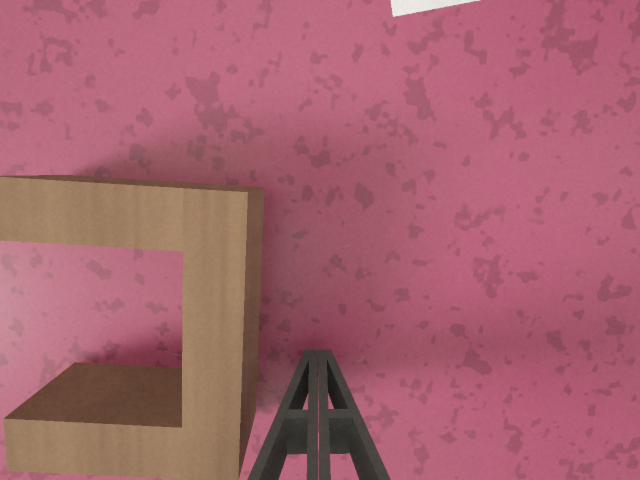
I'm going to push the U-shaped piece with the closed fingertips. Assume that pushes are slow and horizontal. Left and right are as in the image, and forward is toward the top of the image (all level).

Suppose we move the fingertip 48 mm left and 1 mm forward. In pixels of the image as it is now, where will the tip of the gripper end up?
(184, 361)

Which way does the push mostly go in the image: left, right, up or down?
left

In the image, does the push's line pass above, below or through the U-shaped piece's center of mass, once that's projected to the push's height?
Below it

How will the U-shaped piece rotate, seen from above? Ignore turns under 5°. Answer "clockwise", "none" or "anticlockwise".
clockwise
